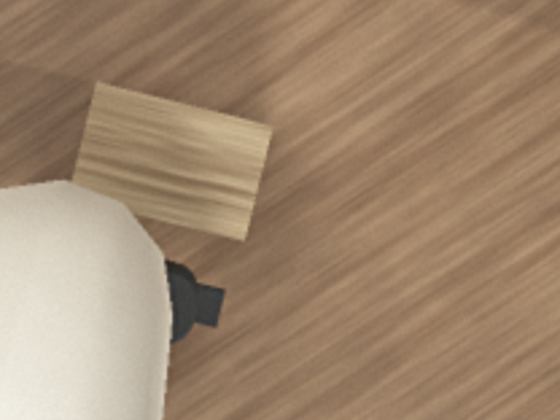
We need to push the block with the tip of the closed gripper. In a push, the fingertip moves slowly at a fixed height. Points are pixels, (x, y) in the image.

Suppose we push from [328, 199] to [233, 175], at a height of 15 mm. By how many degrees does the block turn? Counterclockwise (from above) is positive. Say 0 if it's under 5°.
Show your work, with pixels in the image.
In the image, it goes mostly left.
The center of mass is at [170, 160].
The push's line passes through the center of mass.
Pushing left, through the center of mass, slides it with almost no turn.
Answer: 0
